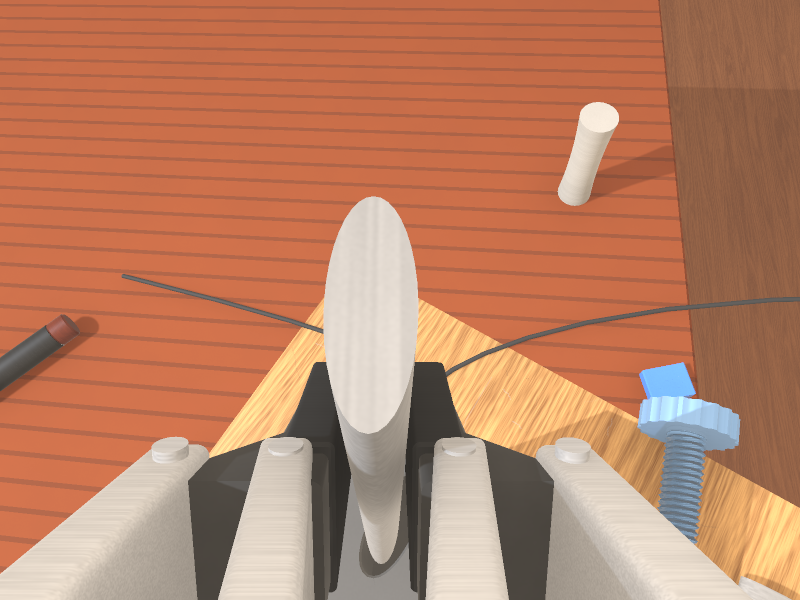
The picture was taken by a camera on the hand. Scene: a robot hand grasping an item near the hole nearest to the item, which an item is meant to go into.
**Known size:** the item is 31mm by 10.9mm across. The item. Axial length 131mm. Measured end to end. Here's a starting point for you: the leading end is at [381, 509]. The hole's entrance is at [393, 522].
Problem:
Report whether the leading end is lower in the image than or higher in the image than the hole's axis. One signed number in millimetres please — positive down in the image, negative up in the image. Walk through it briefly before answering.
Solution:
Leading end at [381, 509], hole at [393, 522]
Gap along the axis ≈ 12.6 mm
Pushed straight in, it lands at [383, 516]
Its miss has a component of 6.2 px up in the image
Scale that way ≈ 3.24 px/mm
Offset = 6.2 / 3.24 = 1.9 mm
=> -1.9

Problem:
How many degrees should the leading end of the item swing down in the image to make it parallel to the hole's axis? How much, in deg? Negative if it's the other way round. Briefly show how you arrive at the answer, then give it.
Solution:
Leading end at [381, 509]
50 mm back along its center line: [379, 469]
If it were straight, that would be at [371, 467]
The difference has a component of 2.0 px down in the image
At about 4.32 px/mm, that's 2.0 / 4.32 = 0.5 mm
Its back end leans asin(0.5 / 50) = 1° that way, so its leading end points up in the image
=> 1

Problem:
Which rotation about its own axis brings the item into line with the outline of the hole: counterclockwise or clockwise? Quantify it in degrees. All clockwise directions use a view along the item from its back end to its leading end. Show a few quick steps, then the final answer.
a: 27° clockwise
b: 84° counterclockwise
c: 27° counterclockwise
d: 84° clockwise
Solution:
Across its leading end, its midline runs from [364, 509] to [399, 508]
Matched to the hole, that would run from [366, 500] to [397, 517]
So it's rolled about 27° counterclockwise
=> a
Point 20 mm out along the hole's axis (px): [391, 510]
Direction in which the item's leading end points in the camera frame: [-0.02, 0.49, 0.87]
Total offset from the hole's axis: 3.7 mm
